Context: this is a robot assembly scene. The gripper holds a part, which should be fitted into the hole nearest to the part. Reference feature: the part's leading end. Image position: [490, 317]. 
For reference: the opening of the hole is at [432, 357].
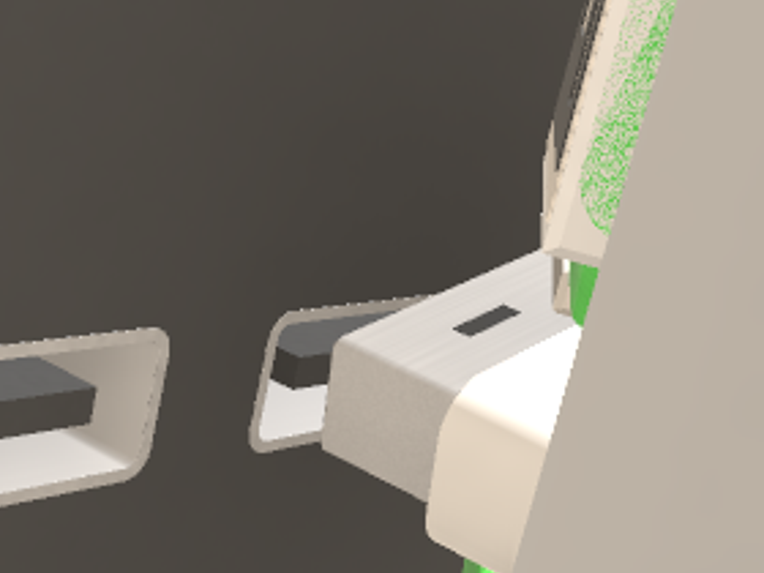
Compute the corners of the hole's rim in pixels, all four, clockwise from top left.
[280, 324], [577, 287], [553, 383], [255, 442]
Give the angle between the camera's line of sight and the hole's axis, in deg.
57 degrees
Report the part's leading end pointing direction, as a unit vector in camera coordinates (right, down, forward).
[-0.82, -0.36, 0.46]
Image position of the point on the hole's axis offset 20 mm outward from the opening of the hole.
[673, 464]
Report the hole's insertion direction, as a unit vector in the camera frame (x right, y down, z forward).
[-0.79, -0.33, 0.51]
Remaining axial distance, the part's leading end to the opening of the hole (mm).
7 mm
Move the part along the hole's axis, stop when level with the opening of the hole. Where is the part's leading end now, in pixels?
[403, 280]
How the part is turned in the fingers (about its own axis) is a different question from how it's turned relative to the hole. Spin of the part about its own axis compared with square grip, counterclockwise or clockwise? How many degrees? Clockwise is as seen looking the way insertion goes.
counterclockwise, 11 degrees
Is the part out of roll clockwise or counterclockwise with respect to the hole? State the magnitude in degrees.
counterclockwise, 11 degrees
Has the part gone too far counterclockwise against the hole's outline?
Yes
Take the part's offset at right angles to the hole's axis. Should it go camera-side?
No.
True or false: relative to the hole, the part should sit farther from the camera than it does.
True
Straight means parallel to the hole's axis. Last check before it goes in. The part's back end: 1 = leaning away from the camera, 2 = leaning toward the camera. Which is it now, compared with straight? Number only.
1
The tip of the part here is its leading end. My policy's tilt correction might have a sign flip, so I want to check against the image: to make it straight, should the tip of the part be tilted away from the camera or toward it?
The tip should be tilted away from the camera.
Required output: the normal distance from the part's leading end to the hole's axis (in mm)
8 mm
